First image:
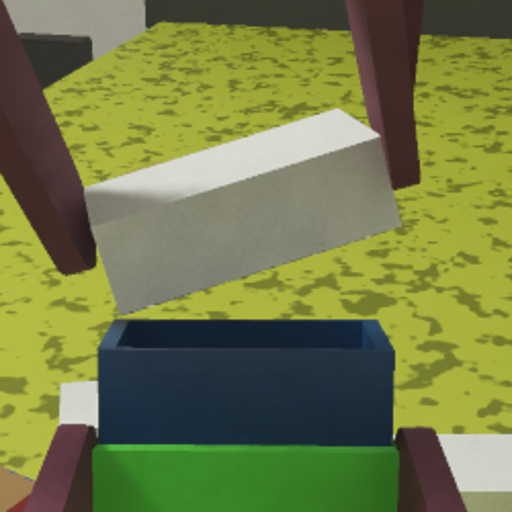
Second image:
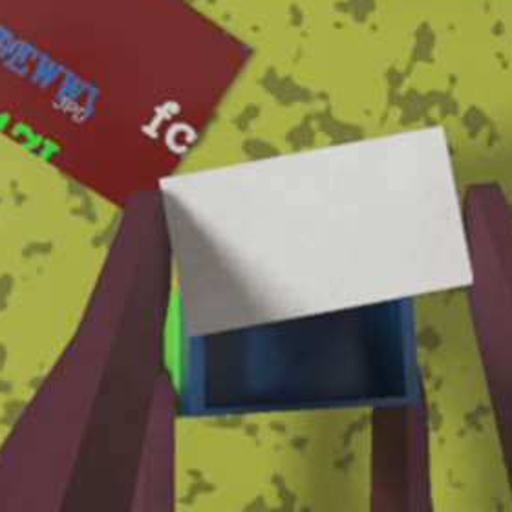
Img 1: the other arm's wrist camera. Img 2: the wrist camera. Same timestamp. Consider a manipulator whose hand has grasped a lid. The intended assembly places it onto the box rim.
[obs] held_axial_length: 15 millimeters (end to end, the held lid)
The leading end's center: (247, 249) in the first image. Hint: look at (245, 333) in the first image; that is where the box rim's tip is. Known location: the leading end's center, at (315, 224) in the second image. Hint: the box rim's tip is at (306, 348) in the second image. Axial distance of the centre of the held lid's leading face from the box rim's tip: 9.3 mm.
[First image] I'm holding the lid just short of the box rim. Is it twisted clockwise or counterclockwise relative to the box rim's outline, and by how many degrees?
Counterclockwise, 9.5 degrees.
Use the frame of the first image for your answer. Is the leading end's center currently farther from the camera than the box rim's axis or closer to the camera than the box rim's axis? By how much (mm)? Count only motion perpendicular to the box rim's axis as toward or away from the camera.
20 mm farther
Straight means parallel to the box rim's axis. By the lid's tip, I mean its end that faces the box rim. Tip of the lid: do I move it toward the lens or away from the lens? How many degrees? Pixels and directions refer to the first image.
Toward the lens, 11.3°
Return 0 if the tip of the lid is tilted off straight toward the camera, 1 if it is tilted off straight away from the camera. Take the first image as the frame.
1
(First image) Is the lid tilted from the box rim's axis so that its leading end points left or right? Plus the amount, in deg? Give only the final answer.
14.9° right
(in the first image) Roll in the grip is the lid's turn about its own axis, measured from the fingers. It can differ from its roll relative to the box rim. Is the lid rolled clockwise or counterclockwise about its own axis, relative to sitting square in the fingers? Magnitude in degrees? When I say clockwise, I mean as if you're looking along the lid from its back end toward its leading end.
9.5° counterclockwise
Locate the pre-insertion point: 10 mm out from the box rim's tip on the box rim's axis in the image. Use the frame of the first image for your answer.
(245, 264)
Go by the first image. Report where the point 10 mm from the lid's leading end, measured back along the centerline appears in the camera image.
(230, 190)
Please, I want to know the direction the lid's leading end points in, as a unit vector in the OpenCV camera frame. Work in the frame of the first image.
[0.27, 0.89, 0.36]
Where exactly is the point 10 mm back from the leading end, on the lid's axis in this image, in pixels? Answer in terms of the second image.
(315, 228)
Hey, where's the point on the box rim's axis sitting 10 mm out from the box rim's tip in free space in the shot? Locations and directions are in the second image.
(321, 347)
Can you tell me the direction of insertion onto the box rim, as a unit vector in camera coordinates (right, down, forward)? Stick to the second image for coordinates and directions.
[-0.25, 0.27, 0.93]
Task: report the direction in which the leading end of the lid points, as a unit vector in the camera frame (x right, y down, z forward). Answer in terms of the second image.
[0.01, 0.08, 1.00]
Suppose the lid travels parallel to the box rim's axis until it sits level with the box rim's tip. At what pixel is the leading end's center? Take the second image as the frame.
(302, 230)
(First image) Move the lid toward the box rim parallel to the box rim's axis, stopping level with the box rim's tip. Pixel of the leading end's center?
(246, 306)
